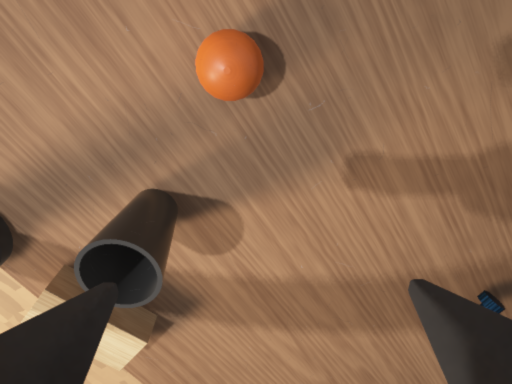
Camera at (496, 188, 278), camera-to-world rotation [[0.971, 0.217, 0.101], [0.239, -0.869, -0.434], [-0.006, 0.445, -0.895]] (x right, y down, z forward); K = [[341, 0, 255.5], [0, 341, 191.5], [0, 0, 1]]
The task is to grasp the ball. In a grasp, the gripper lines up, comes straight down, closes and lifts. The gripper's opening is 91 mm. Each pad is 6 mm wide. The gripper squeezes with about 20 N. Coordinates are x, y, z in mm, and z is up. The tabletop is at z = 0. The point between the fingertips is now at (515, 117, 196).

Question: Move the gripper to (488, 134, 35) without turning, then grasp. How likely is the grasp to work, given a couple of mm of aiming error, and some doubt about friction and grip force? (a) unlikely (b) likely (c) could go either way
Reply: a

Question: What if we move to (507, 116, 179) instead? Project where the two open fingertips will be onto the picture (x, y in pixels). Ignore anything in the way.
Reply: (111, 251) and (365, 248)
